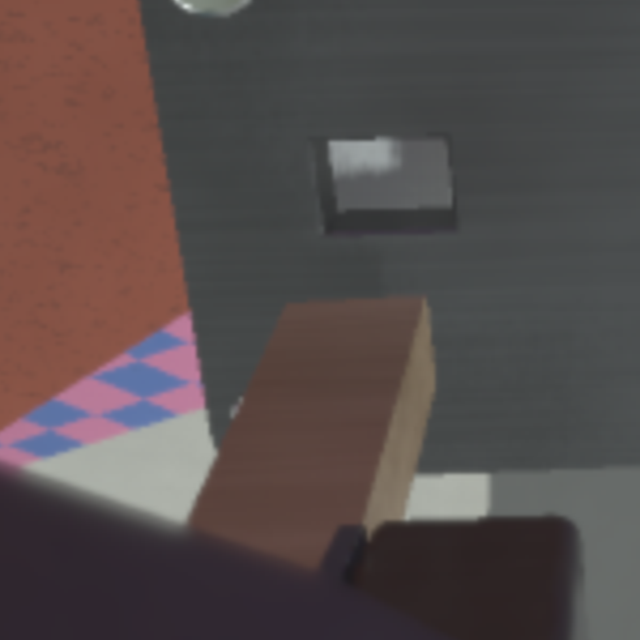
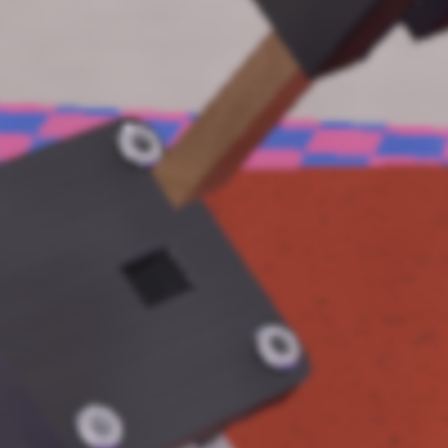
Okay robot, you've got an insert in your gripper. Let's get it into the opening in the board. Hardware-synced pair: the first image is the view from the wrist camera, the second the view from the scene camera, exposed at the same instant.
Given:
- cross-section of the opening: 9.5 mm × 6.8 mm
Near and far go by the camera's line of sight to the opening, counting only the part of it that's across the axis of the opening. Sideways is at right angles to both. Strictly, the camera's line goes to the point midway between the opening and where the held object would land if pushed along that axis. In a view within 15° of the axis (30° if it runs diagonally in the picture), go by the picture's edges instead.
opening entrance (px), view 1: [383, 186]
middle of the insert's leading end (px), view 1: [362, 343]
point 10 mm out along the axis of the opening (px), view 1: [356, 231]
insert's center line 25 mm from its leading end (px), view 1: [303, 516]
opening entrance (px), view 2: [158, 276]
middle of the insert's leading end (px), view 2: [187, 178]
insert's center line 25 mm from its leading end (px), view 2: [275, 76]
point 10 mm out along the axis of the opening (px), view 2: [195, 235]
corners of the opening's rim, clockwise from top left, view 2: [119, 265], [168, 245], [195, 286], [147, 307]
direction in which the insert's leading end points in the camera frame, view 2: [-0.54, 0.61, 0.58]
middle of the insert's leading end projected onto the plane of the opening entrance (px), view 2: [129, 241]
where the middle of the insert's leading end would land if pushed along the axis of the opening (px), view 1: [402, 263]
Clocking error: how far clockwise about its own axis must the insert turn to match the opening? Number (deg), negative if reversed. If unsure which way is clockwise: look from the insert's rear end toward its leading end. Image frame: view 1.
0
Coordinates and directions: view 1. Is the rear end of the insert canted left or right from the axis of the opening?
right
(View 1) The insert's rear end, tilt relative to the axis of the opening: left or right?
right
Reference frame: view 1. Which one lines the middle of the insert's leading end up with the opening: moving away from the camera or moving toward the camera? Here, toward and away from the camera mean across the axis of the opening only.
toward
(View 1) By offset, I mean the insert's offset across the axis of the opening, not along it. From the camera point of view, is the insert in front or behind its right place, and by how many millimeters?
Behind, 5 mm
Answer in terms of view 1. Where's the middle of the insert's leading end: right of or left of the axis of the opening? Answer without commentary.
right
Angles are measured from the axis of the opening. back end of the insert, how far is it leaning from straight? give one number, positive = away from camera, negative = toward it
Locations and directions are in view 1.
-2°
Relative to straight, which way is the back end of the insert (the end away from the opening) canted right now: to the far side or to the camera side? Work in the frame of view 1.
Camera side
